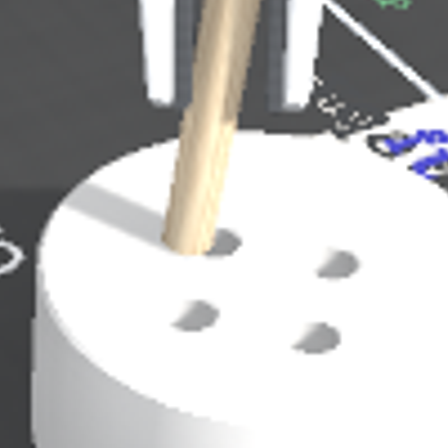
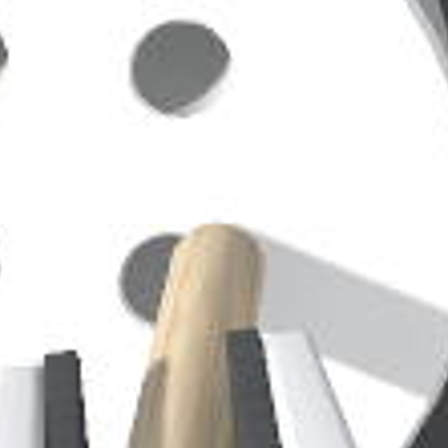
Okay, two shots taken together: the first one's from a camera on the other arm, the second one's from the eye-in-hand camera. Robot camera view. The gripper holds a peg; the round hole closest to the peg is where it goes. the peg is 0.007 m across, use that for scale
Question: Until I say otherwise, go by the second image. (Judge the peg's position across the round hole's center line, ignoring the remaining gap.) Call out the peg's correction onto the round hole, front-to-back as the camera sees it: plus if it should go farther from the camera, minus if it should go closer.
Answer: +2 mm
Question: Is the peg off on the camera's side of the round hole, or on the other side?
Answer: the camera's side
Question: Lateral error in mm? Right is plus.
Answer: 3 mm
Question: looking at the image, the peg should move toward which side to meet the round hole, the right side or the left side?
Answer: the left side
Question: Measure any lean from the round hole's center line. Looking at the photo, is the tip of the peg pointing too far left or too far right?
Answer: It's pointing too far right.
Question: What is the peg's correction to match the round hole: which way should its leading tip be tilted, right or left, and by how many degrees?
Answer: Left, 4 degrees
